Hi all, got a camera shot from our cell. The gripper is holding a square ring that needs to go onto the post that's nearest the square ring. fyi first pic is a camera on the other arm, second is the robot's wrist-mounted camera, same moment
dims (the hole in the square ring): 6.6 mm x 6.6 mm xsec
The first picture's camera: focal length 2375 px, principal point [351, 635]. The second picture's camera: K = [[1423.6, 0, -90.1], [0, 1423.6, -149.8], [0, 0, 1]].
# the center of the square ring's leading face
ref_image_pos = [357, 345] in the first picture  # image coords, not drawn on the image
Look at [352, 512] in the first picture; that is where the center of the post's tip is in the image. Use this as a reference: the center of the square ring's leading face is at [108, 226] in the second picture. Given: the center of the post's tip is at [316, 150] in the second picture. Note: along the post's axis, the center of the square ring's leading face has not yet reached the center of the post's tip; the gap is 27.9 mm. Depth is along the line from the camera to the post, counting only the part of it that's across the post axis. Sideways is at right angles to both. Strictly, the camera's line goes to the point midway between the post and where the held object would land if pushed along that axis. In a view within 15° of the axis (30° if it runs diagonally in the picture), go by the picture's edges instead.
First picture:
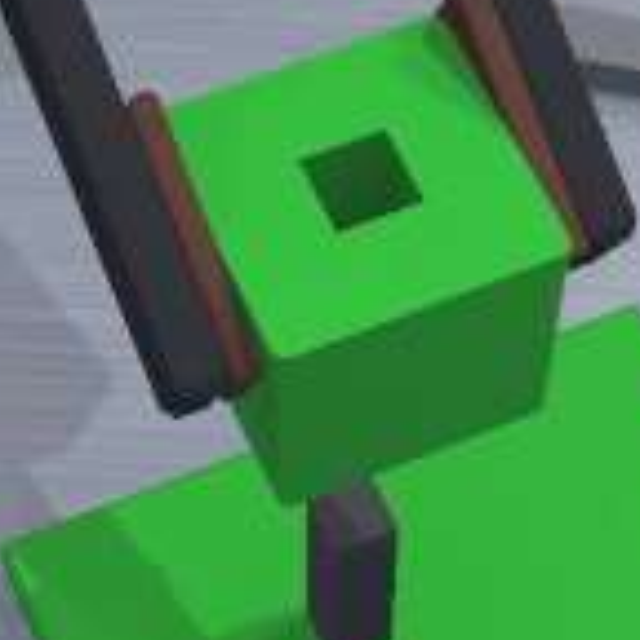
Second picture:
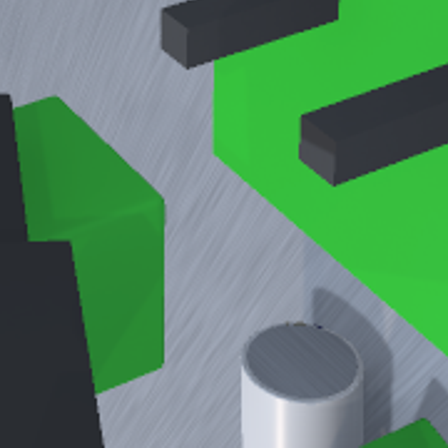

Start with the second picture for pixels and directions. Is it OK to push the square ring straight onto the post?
Yes. It's lined up and straight, so push it straight on.
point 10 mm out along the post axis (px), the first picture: [354, 457]
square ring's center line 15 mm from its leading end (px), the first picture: [359, 235]
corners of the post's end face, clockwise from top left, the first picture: [306, 496], [370, 471], [399, 528], [334, 553]
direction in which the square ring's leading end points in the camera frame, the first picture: [-0.01, 0.41, 0.91]
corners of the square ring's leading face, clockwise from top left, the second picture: [54, 90], [166, 197], [165, 371], [59, 250]
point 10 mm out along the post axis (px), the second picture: [245, 176]
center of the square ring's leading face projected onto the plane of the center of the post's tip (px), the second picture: [316, 150]
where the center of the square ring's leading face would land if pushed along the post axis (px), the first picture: [352, 512]
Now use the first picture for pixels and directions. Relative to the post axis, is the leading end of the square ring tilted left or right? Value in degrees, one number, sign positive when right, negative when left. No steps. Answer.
0
